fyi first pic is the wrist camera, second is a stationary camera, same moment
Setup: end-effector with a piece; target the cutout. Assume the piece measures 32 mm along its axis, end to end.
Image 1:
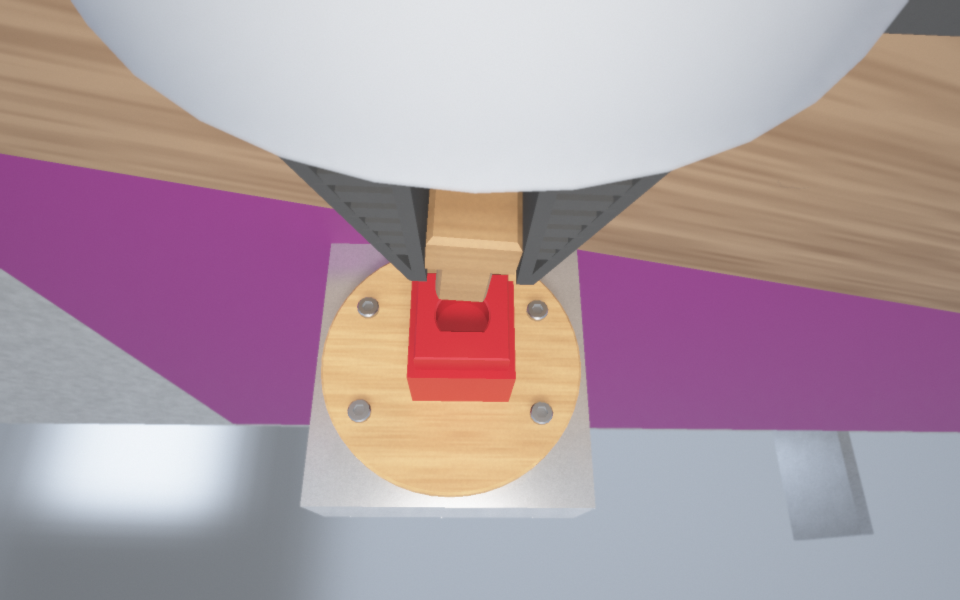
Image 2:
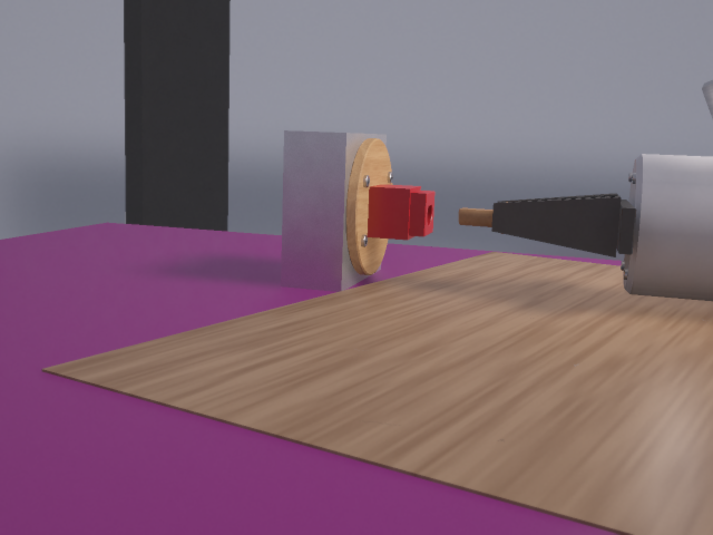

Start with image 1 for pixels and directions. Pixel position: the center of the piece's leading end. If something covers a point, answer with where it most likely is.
(461, 287)
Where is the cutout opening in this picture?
(462, 314)
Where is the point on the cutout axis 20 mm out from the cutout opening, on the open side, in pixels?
(463, 276)
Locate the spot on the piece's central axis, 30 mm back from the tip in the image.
(475, 209)
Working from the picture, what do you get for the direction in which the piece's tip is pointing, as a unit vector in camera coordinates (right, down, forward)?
[-0.10, 0.41, 0.91]
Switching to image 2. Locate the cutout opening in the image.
(429, 213)
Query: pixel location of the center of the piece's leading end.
(460, 214)
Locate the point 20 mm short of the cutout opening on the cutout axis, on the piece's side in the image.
(468, 216)
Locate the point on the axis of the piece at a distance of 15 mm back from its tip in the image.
(489, 216)
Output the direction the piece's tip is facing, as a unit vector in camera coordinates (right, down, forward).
[-0.94, -0.09, 0.34]
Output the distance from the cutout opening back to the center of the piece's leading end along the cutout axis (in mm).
15.7 mm
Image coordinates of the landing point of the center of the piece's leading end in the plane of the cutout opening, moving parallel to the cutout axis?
(430, 212)
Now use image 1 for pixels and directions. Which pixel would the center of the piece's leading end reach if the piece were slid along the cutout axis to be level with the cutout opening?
(460, 316)
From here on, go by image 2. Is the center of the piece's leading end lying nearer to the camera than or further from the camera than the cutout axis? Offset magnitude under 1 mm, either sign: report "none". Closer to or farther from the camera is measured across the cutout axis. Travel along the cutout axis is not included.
none
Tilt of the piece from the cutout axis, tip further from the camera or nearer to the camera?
further
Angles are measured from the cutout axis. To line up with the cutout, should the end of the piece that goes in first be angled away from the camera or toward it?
toward
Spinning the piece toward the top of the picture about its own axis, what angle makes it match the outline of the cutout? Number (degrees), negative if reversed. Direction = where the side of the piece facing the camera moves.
-1
